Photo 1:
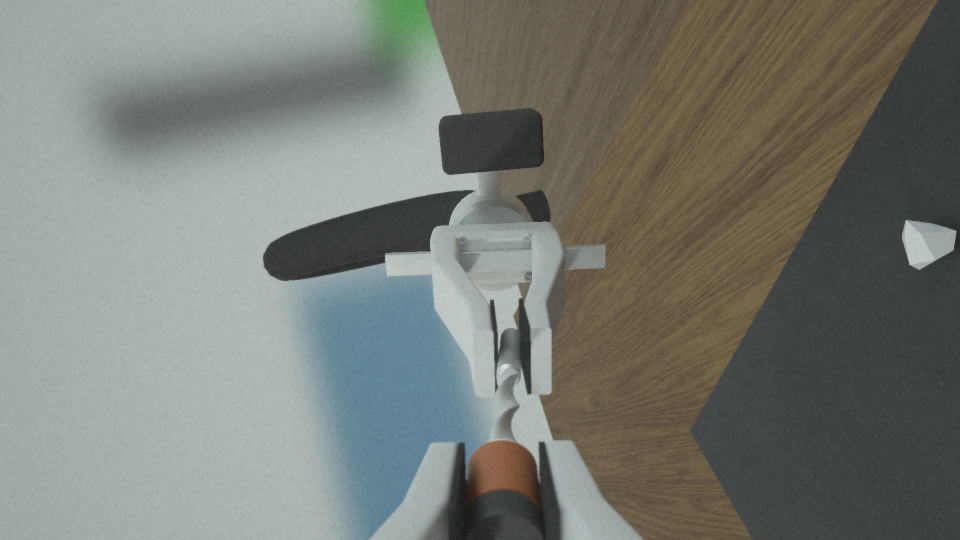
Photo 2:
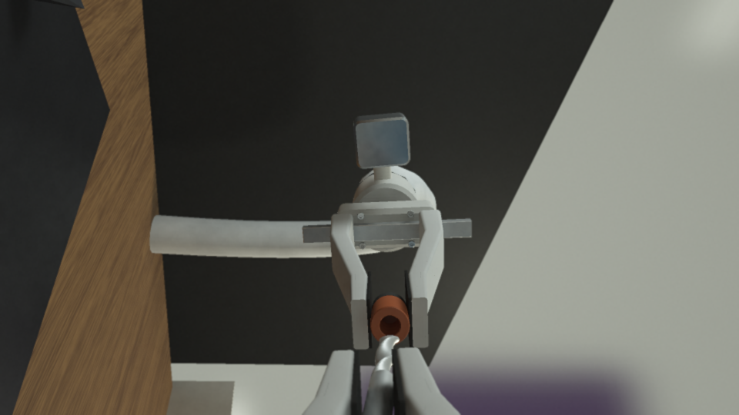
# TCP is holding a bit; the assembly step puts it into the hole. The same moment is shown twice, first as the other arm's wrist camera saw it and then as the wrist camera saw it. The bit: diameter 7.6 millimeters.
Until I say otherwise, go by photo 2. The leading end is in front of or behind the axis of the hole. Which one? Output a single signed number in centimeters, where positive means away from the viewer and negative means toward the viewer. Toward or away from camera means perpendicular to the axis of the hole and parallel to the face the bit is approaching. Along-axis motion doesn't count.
0.14
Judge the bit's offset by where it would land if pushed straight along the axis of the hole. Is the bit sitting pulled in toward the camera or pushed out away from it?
Pushed out away from the camera, 1.4 mm.
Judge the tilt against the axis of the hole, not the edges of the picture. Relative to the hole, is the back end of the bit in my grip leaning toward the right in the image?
No
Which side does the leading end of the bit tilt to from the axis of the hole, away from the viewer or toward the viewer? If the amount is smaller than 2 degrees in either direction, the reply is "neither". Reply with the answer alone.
neither
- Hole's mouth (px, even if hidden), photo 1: (502, 469)
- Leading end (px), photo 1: (503, 444)
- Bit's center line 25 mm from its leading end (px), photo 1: (507, 394)
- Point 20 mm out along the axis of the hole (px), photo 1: (501, 423)
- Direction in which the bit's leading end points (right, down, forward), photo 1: [-0.10, 0.29, -0.95]
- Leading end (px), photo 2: (389, 339)
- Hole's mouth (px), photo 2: (389, 325)
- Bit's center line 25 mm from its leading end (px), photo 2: (385, 366)
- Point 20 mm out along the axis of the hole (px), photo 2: (390, 343)
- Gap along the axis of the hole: 1.20 cm
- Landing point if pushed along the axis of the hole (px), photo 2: (389, 329)
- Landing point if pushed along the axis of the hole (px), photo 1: (504, 474)
